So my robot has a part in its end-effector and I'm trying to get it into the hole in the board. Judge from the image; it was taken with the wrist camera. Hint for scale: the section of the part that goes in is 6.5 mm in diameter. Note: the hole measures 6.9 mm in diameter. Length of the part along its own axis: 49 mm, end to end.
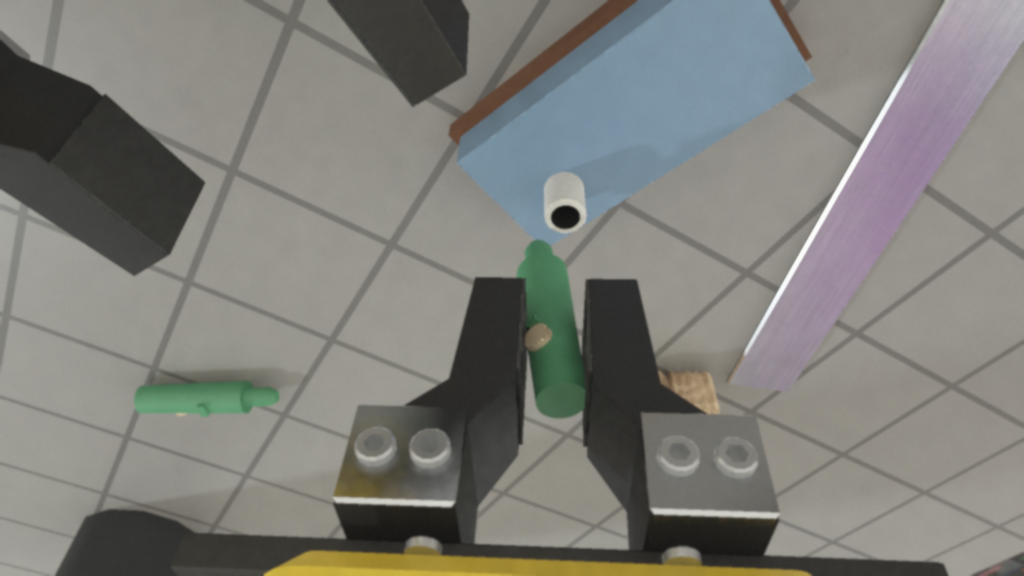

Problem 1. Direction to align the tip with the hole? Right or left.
right

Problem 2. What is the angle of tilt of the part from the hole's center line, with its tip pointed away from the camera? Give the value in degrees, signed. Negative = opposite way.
2

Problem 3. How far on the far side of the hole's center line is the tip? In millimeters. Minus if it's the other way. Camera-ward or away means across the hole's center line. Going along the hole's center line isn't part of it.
7.4

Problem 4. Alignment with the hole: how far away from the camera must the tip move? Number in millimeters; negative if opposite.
-7.4

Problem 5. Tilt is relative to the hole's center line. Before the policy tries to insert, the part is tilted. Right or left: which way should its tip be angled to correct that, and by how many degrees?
Right, 5 degrees
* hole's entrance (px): [565, 217]
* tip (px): [537, 246]
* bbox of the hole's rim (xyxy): [550, 204, 580, 229]
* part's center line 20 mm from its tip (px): [546, 300]
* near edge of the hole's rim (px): [565, 204]
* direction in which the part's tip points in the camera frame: [-0.06, -0.63, 0.77]
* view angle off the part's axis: 36 degrees
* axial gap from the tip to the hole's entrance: 0.9 mm
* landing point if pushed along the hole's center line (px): [537, 243]
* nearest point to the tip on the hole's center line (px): [565, 219]
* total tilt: 6 degrees
